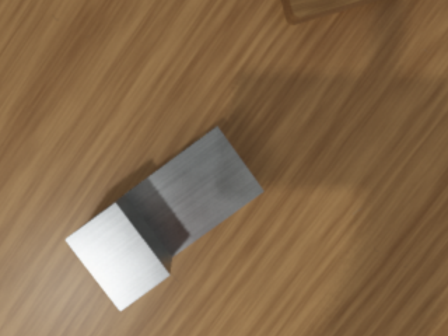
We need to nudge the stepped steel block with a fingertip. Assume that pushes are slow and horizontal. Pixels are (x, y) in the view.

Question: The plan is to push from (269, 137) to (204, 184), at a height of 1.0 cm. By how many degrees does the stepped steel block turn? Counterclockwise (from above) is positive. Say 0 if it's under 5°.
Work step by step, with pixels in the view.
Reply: In the view, it goes mostly left.
The center of mass is at (151, 224).
The push's line passes through the center of mass.
Pushing left, through the center of mass, slides it with almost no turn.
Answer: 0
